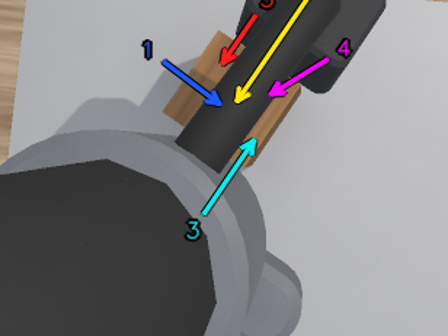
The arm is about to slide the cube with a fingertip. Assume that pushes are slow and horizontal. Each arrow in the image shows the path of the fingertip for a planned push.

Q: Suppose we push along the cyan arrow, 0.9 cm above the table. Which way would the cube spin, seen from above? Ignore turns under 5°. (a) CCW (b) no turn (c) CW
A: a
